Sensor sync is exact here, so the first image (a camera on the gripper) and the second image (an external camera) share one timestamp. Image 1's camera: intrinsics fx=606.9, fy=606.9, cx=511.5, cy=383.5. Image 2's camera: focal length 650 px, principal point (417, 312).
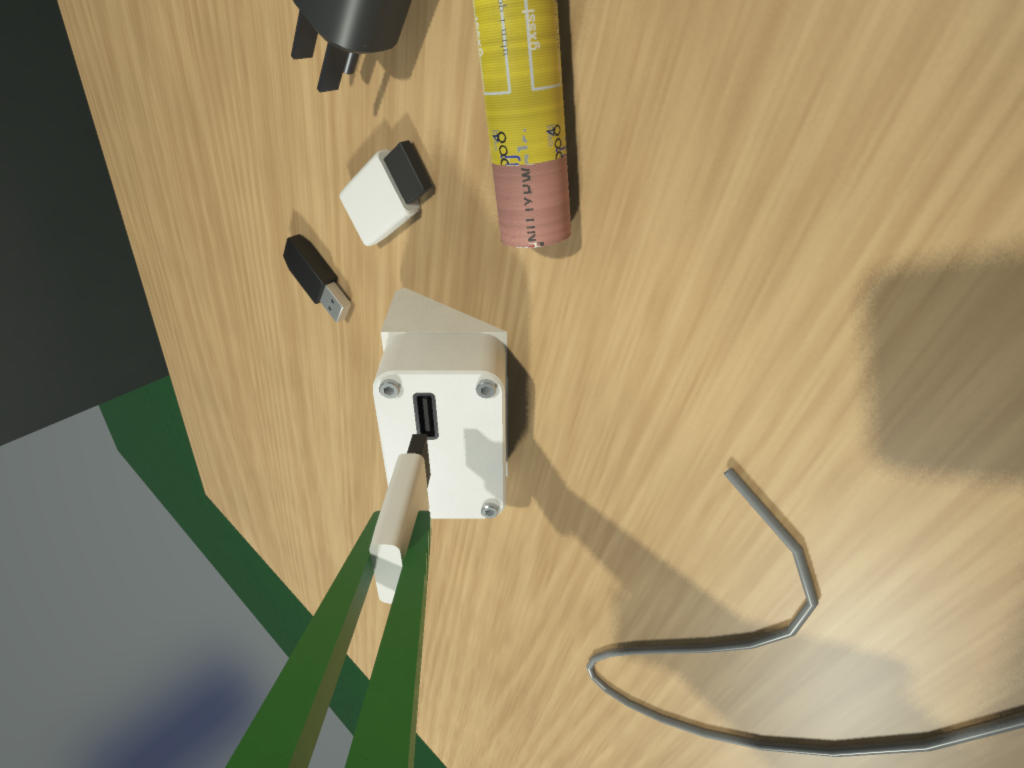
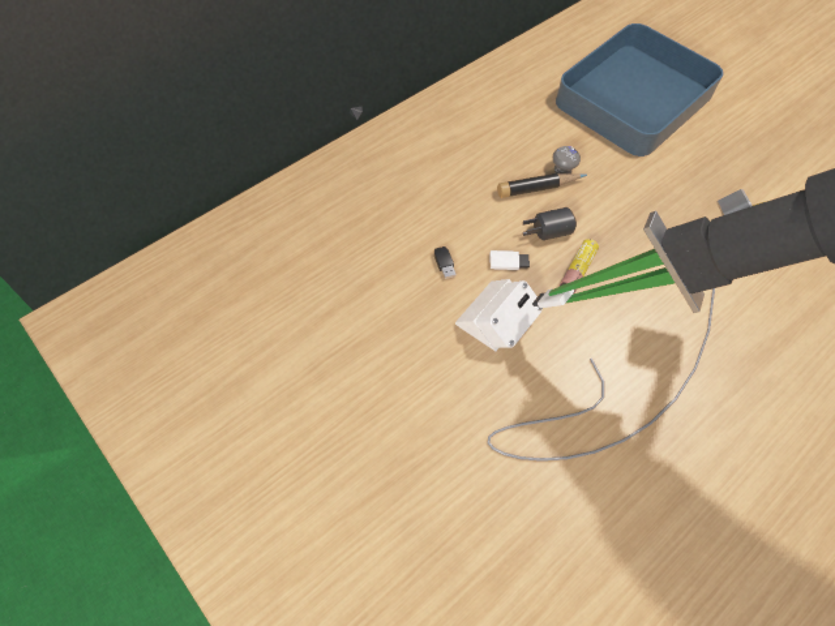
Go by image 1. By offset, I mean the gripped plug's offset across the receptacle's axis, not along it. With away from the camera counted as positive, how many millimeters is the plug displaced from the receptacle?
-1 mm
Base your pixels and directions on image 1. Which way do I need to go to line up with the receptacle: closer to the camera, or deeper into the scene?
Deeper into the scene.
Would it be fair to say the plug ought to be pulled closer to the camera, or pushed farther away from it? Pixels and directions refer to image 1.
pushed
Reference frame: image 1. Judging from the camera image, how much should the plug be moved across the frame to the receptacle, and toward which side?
1 mm toward the left
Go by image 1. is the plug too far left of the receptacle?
no
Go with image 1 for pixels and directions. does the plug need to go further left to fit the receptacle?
yes
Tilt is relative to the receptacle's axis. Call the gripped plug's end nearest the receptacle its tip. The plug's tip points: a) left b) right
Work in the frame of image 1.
b
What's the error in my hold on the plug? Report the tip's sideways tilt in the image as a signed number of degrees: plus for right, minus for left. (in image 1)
3°
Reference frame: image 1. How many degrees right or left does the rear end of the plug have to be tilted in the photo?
3° right.
